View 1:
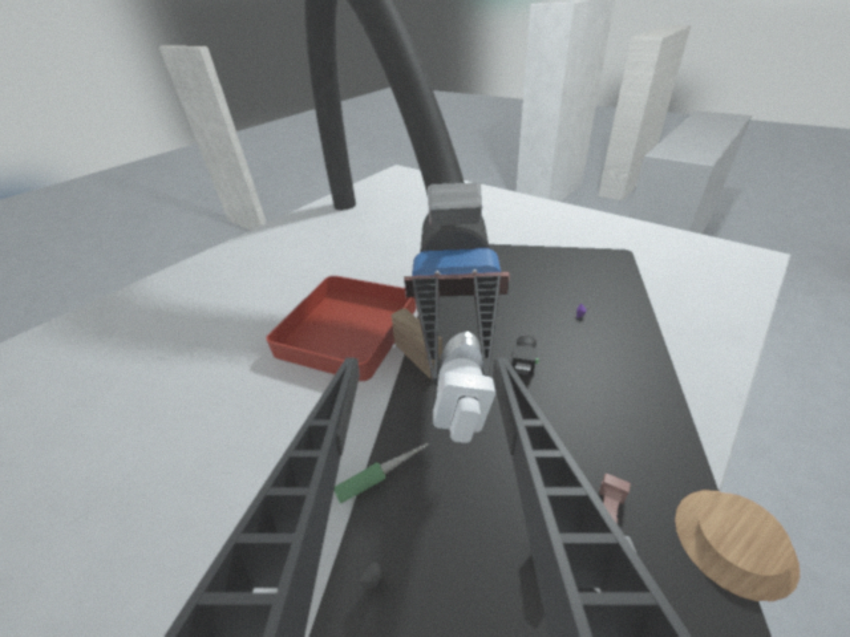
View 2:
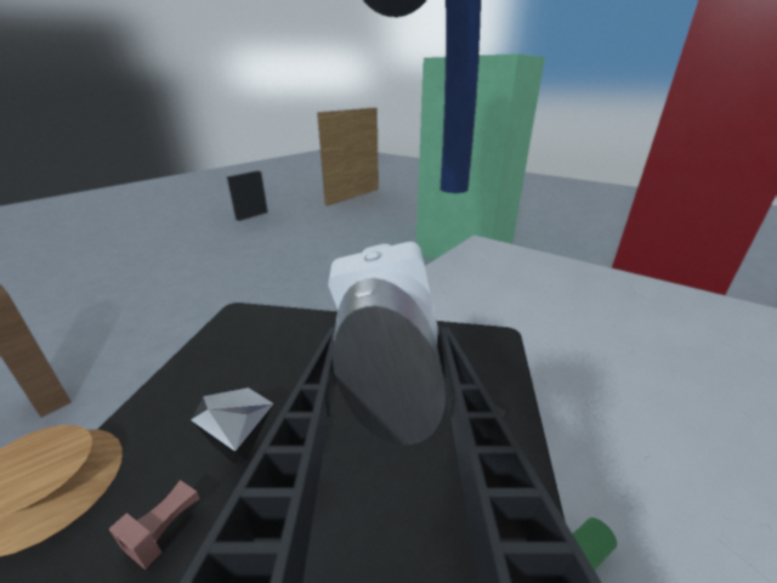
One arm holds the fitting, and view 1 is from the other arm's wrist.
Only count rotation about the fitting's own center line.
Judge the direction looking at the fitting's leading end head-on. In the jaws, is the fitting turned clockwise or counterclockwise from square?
Clockwise
